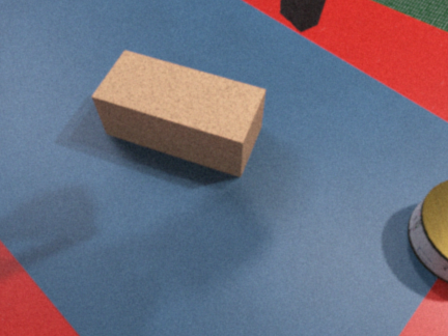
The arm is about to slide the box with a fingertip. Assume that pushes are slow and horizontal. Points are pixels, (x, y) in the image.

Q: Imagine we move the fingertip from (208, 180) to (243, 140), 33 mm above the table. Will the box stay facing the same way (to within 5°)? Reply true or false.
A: false
